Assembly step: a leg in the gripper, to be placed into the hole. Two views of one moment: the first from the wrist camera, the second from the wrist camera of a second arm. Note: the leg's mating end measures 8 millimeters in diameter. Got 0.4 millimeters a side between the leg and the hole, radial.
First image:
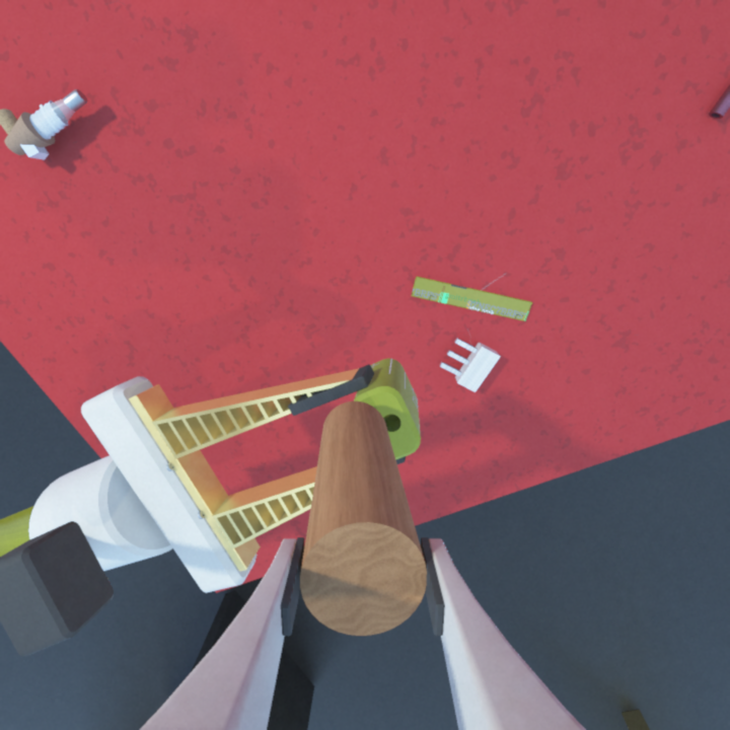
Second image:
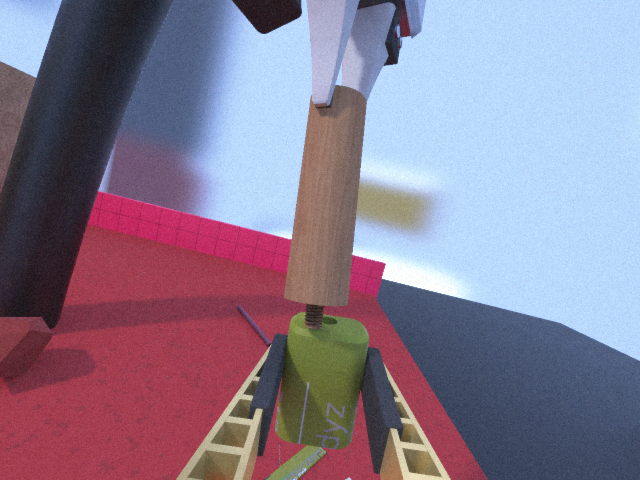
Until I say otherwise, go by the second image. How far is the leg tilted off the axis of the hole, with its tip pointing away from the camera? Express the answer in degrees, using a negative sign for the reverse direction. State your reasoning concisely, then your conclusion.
If it were straight, the leg would be seen about 67° from end-on
It's seen about 77° from end-on
Its back end leans 77 - 67 = 10° further from the camera, so its tip points nearer to the camera
Final answer: -10
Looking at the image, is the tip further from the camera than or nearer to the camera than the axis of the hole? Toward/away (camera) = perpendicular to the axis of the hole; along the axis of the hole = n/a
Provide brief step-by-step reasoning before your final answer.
The second image: tip at [312, 326], hole at [328, 320]
The first image: tip at [354, 423], hole at [391, 423]
Let g be the gap along the axis, d the offset away from the second image's camera, and s the offset to the right in the second image
s ≈ -6.5 mm
In the second image it looks -3.5 mm out along the axis: 0.93 g + 0.37 d + 0.01 s = -3.5
In the first image it looks -16.7 mm across the axis (right is positive): 0.9 d + 0.44 s = -16.7
Solving: g = 2.4 mm, d = -15.4 mm
Final answer: nearer
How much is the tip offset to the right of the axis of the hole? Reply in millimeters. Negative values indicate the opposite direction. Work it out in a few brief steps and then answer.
Tip at [312, 326], hole at [328, 320]
Gap along the axis ≈ 2.4 mm
Pushed straight in, it lands at [311, 332]
Its miss has a component of 14.5 px to the left
Scale that way ≈ 2.24 px/mm
Offset = 14.5 / 2.24 = 6.5 mm
Final answer: -6.5
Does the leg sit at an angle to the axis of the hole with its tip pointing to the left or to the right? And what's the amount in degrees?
right, 2°
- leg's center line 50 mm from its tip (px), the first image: [357, 472]
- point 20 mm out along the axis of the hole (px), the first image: [389, 443]
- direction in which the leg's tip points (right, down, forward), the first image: [-0.04, -0.17, 0.98]
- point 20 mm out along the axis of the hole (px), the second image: [334, 279]
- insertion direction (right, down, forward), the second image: [-0.15, 0.98, 0.11]
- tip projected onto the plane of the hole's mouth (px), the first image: [354, 421]
